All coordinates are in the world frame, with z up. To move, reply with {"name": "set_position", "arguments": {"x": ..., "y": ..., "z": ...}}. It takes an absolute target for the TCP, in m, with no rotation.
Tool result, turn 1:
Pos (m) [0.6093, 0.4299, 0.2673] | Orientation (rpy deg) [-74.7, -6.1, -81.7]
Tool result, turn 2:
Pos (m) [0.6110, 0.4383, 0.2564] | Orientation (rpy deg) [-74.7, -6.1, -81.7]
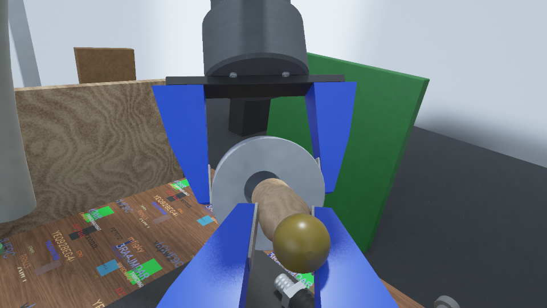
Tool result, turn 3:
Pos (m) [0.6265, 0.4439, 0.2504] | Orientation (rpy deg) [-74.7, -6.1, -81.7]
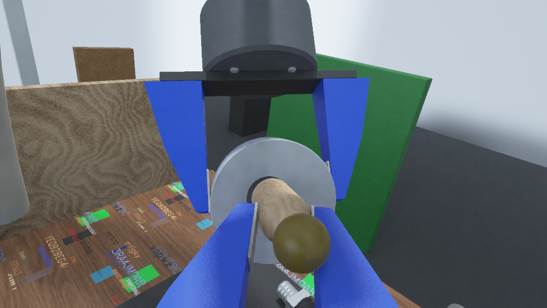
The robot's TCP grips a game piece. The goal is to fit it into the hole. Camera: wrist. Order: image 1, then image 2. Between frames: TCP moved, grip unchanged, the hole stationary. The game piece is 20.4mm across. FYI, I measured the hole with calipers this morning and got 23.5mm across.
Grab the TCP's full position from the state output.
[0.6265, 0.4439, 0.2504]

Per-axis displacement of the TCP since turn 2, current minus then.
[0.0155, 0.0056, -0.0060]
